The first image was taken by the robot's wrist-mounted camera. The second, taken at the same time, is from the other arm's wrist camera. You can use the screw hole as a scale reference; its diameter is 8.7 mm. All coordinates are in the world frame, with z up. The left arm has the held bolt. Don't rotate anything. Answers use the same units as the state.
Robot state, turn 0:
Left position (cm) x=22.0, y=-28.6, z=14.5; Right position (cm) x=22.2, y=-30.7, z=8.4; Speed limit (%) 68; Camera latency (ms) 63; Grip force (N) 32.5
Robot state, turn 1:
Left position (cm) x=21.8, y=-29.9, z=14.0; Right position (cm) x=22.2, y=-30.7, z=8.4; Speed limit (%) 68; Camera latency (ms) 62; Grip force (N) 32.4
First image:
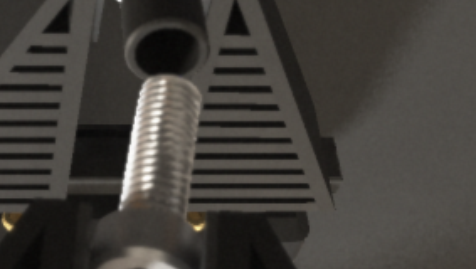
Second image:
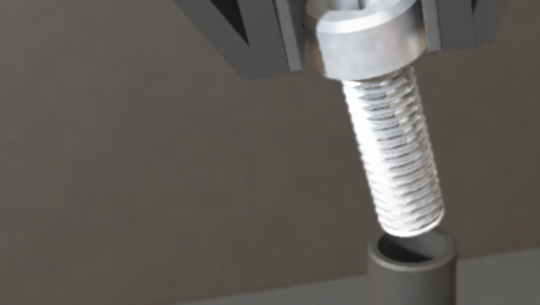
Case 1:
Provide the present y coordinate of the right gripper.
-30.7

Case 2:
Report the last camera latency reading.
62 ms

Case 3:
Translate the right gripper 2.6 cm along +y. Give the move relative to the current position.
x=0.0, y=2.6, z=0.0
